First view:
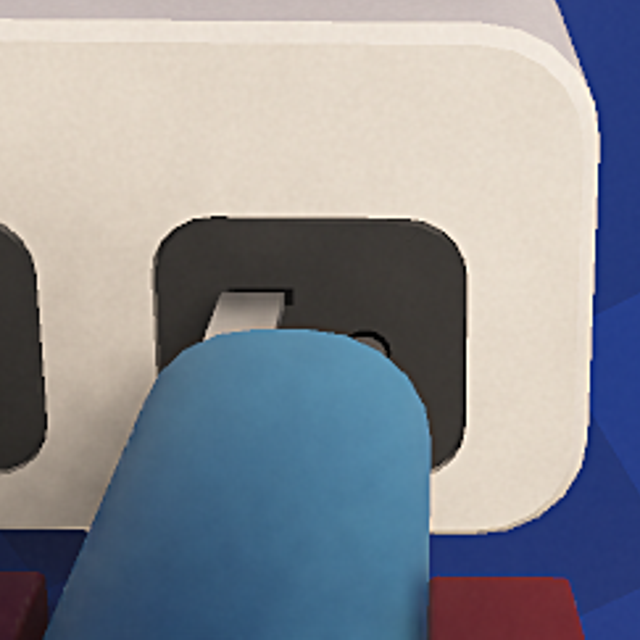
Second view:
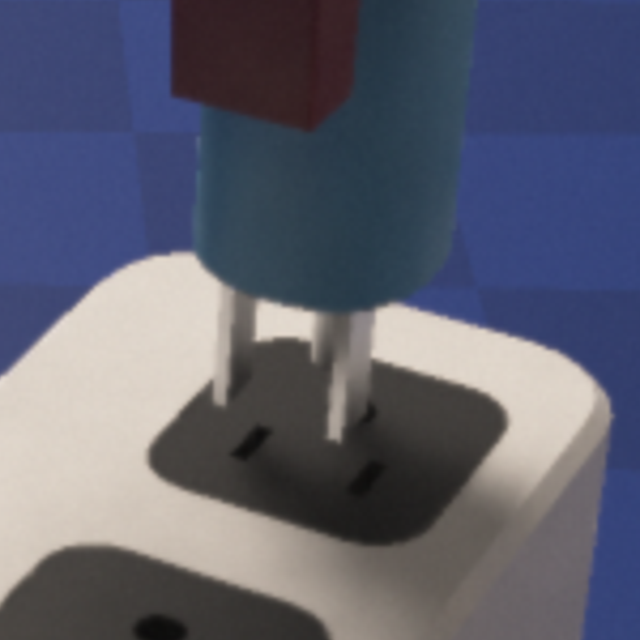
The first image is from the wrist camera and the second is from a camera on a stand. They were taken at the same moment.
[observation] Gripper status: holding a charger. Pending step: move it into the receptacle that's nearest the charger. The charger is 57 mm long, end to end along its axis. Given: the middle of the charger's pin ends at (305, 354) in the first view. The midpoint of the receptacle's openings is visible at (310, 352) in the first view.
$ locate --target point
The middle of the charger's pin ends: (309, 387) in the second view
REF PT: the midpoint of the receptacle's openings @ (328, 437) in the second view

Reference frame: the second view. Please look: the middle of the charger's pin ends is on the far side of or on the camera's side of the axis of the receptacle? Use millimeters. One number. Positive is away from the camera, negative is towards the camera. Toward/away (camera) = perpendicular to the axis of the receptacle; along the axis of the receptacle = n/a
1.0
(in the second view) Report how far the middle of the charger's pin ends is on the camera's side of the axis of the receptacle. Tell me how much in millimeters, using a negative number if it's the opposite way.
-1.0
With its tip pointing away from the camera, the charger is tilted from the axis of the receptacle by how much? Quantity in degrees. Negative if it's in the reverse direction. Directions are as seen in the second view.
0
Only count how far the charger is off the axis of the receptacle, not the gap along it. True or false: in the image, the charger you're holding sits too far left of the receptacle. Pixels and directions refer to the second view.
True
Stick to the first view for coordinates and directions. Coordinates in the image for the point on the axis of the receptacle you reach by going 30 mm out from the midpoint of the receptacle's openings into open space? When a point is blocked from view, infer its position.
(273, 535)
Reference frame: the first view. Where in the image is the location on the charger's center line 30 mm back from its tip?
(264, 549)
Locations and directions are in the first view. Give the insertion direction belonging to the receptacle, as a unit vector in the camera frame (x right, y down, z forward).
[0.01, -0.24, 0.97]
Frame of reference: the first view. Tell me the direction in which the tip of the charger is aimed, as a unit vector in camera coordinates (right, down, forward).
[0.01, -0.24, 0.97]
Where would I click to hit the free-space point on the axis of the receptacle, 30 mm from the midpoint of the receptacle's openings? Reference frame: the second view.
(350, 185)
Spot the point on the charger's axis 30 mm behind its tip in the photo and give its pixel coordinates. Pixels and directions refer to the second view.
(330, 132)
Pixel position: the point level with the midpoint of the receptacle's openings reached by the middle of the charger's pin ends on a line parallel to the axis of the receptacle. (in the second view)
(306, 429)
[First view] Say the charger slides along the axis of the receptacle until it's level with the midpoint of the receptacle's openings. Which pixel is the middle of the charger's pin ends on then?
(311, 330)
